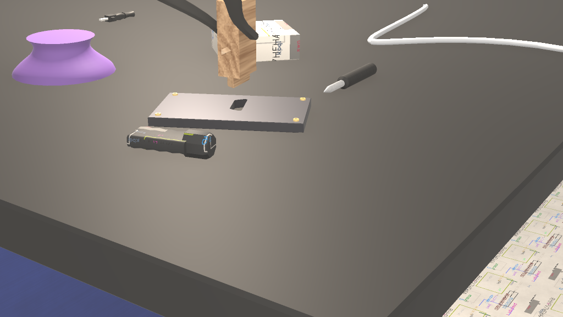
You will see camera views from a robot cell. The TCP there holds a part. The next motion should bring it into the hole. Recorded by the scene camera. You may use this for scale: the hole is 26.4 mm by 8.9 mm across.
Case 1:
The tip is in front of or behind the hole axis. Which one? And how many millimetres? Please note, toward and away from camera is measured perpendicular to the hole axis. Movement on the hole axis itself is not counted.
Unclear from this view: probably between 7.0 mm in front and 3.0 mm behind. I'd look again from closer, or from another side.

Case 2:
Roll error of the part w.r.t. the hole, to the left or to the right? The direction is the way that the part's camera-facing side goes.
Left

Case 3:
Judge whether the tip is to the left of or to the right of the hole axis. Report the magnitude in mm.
Left, 0.1 mm

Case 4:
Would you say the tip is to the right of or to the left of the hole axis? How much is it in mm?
Left, 0.1 mm

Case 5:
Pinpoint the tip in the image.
[237, 83]

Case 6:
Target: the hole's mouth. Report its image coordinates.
[238, 104]

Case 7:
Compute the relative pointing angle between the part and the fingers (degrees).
57°

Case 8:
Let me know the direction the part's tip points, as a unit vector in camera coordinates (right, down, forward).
[0.00, 0.93, 0.37]

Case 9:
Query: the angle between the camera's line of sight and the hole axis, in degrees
72°

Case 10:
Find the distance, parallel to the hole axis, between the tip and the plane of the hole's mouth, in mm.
15.9 mm

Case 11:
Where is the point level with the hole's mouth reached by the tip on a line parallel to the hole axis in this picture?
[238, 105]

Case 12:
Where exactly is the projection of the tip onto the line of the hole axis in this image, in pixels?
[237, 82]

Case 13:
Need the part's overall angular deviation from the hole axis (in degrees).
0°
